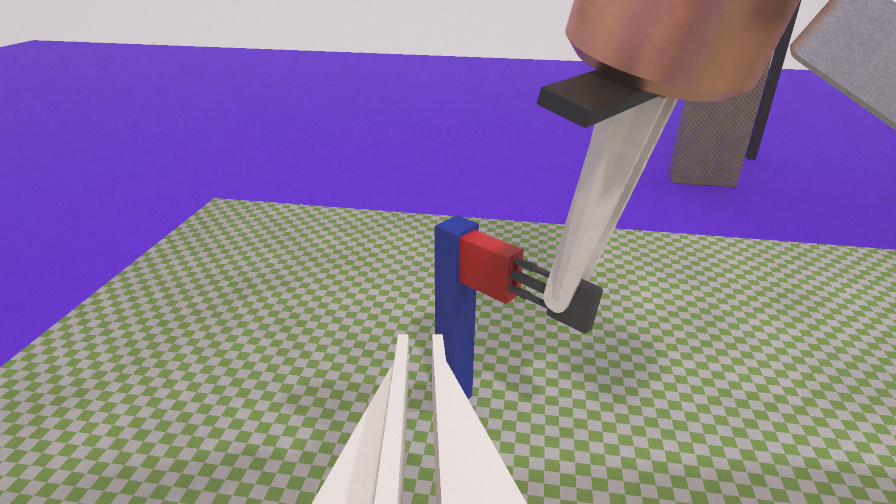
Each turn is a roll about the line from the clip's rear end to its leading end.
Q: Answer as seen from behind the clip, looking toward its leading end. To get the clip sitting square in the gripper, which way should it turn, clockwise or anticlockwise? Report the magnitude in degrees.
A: 11° anticlockwise

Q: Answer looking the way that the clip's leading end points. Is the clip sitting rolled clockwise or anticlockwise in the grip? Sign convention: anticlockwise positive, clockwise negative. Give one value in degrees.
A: -11
